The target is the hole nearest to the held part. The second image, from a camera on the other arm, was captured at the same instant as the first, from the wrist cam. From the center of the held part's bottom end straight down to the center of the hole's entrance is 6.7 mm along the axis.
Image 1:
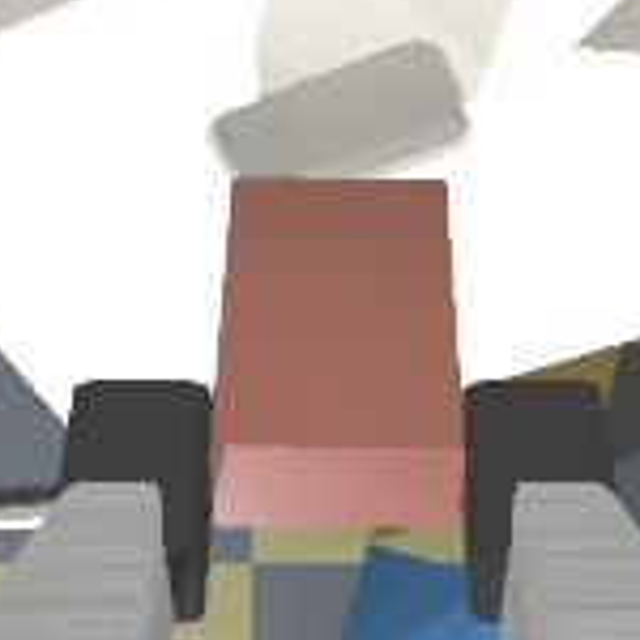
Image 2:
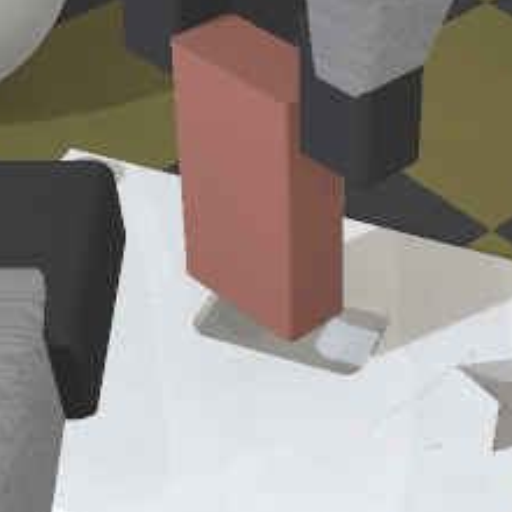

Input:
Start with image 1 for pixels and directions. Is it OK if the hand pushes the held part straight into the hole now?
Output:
No. Swing the held part's tail end 3 deg away from the camera, pivoting on its tip. Roll it 23 deg counterclockwise, as seen from its tail end. Move the held part 3.6 mm toward the camera. Then slide it straight in.
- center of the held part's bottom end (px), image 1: (339, 219)
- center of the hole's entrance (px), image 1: (341, 132)
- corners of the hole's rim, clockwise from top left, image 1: (204, 125), (430, 39), (475, 139), (260, 215)
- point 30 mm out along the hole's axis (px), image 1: (353, 400)
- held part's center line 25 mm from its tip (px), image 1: (337, 437)
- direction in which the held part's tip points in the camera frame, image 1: [0.01, -0.75, 0.66]
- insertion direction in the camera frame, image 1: [-0.03, -0.78, 0.62]
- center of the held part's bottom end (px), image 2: (264, 291)
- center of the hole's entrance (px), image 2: (292, 320)
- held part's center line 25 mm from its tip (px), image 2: (258, 98)
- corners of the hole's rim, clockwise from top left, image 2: (233, 271), (390, 313), (355, 373), (193, 328)
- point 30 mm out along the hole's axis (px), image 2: (282, 107)
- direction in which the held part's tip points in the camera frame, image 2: [-0.03, 0.79, 0.62]
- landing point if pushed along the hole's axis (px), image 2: (266, 334)
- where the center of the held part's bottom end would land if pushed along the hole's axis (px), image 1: (336, 166)
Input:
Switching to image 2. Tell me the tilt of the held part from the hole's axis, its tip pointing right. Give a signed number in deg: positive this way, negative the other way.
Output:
-1
